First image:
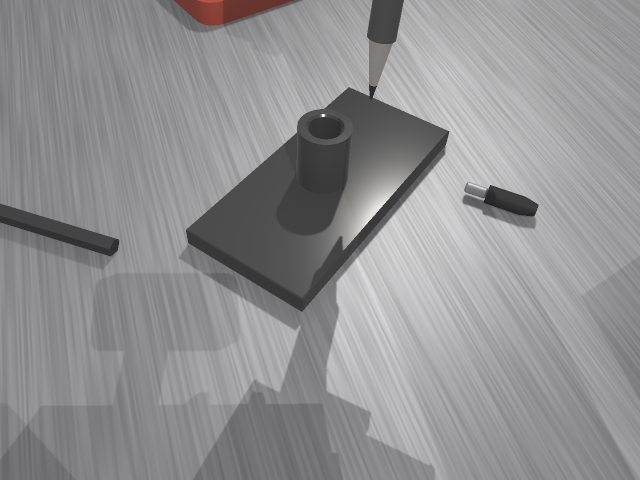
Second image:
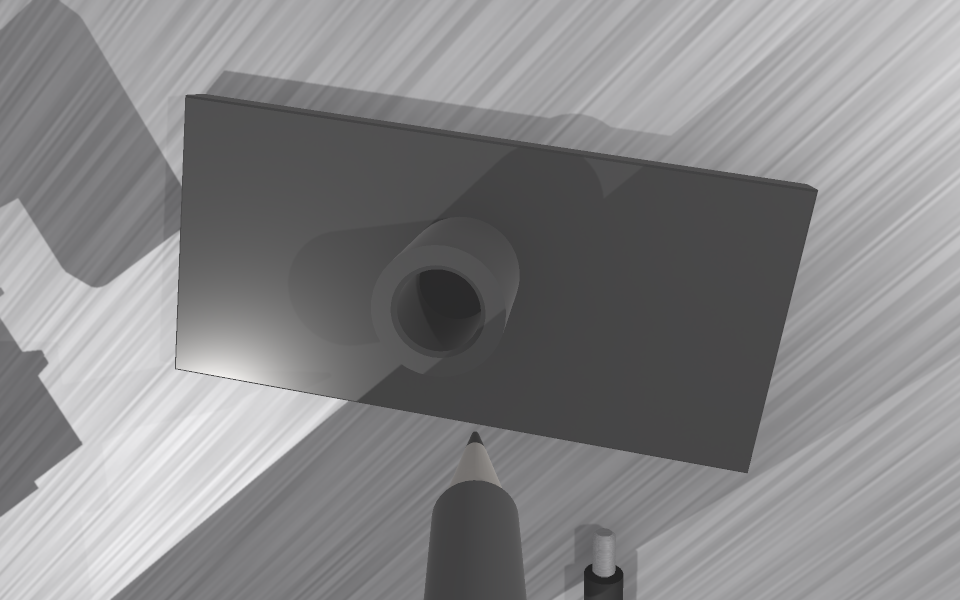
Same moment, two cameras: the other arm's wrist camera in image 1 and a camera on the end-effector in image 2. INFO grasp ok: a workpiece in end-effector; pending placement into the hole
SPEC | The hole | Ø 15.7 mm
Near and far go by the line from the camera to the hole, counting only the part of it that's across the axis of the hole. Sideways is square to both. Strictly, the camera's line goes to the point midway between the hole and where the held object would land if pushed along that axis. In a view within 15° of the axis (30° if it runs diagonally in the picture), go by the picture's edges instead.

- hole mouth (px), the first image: (325, 126)
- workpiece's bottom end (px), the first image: (370, 98)
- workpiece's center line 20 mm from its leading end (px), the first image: (378, 55)
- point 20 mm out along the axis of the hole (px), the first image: (327, 89)
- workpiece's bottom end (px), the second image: (475, 434)
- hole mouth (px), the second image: (437, 312)
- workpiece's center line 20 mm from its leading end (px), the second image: (475, 492)
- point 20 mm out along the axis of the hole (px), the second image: (415, 346)
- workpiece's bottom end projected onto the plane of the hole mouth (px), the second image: (486, 400)
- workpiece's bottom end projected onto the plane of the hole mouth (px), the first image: (367, 127)

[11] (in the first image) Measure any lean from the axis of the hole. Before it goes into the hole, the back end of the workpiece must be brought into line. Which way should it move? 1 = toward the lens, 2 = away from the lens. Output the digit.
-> 1

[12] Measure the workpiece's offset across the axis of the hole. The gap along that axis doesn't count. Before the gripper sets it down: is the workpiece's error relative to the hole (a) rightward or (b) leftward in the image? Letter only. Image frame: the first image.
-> a

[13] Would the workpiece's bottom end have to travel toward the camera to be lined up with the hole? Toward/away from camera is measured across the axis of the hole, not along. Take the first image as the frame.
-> yes

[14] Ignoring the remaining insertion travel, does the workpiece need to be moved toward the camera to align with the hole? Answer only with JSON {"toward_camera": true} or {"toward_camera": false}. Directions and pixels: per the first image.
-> {"toward_camera": true}

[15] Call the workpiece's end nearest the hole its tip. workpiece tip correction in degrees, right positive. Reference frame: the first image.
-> 3

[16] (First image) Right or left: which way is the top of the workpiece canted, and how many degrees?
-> Right, 3 degrees
